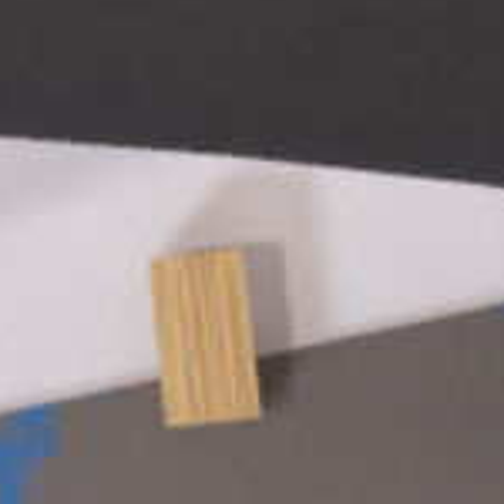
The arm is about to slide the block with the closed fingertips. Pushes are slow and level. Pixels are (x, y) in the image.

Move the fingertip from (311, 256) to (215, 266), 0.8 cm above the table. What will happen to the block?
It slides, and turns counterclockwise by about 30° (seen from above).
